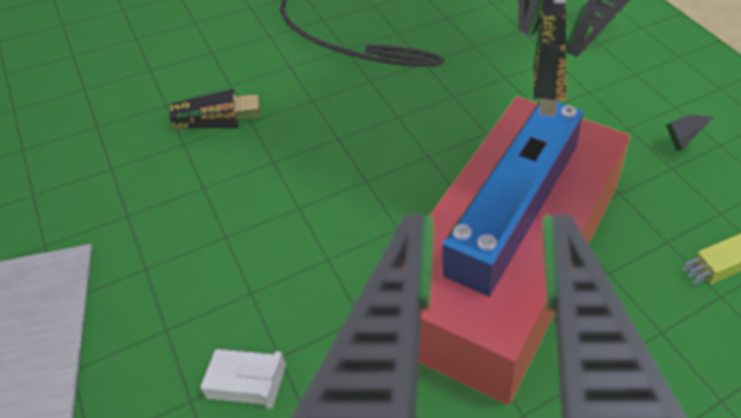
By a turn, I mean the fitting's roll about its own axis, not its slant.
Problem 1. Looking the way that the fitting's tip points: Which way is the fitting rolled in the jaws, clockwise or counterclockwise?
counterclockwise

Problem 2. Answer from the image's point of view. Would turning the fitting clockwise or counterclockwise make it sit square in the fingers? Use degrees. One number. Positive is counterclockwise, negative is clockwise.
-25

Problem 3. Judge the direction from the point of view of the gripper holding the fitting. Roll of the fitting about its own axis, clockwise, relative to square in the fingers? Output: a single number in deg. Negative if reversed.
-25
